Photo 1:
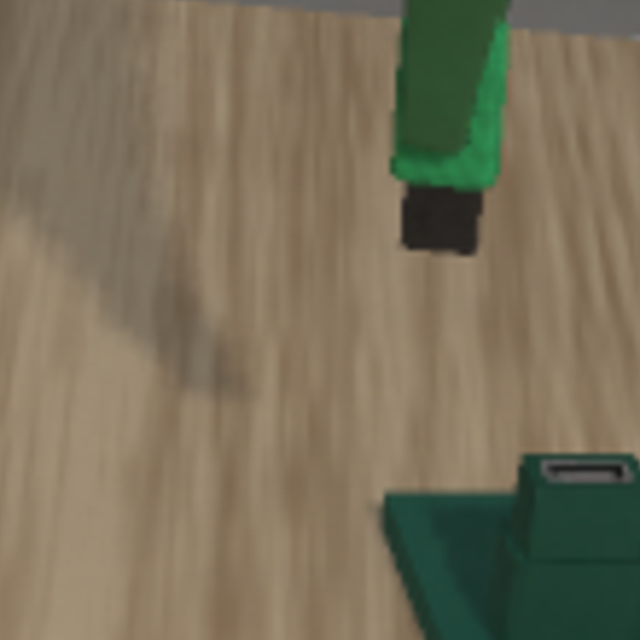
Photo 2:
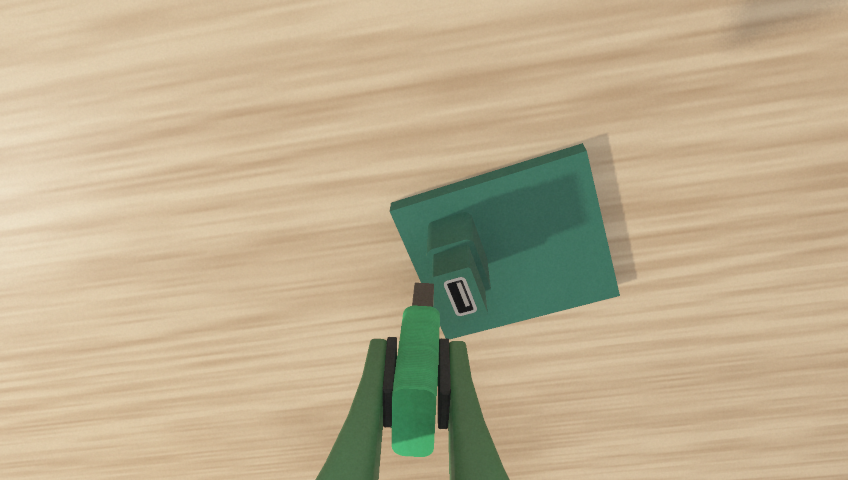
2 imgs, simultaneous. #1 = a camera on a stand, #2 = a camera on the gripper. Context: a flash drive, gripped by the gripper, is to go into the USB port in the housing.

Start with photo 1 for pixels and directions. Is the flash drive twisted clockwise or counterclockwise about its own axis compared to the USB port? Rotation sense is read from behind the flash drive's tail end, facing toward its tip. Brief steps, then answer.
Across its tip, its midline runs from [401, 242] to [476, 251]
Matched to the USB port, that would run from [401, 248] to [476, 245]
So it's rolled about 21° clockwise
So: Clockwise
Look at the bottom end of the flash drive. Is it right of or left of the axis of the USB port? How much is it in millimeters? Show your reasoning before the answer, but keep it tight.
Tip at [439, 247], USB port at [586, 471]
Gap along the axis ≈ 40.0 mm
Pushed straight in, it lands at [409, 472]
Its miss has a component of 175.3 px left
Scale that way ≈ 6.13 px/mm
Offset = 175.3 / 6.13 = 28.6 mm
So: Left, 28.6 mm
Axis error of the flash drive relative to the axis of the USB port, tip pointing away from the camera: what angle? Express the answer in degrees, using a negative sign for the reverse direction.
1
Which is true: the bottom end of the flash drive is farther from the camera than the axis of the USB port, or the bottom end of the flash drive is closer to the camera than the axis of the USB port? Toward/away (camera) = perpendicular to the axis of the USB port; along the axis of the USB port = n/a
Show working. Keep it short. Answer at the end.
Photo 1: tip at [439, 247], USB port at [586, 471]
Photo 2: tip at [423, 304], USB port at [460, 296]
Let g be the gap along the axis, d the offset away from photo 1's camera, and s the offset to the right in photo 1
s ≈ -28.6 mm
In photo 1 it looks 31.4 mm out along the axis: 0.89 g + 0.45 d + 0.01 s = 31.4
In photo 2 it looks -8.6 mm across the axis (right is positive): 1.0 d - 0.01 s = -8.6
Solving: g = 40.1 mm, d = -8.9 mm
So: Closer
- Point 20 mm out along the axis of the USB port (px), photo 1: [604, 361]
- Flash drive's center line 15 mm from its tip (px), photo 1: [445, 158]
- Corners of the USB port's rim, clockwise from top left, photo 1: [545, 464], [619, 464], [627, 479], [552, 478]
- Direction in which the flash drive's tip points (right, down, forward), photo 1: [-0.02, 0.83, 0.56]
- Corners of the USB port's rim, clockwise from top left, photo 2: [446, 283], [462, 279], [474, 309], [459, 313]
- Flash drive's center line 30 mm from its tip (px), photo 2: [415, 396]
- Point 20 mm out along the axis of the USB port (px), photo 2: [462, 339]
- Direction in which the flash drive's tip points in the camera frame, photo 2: [0.05, -0.48, 0.88]
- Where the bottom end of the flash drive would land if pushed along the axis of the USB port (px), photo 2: [426, 219]
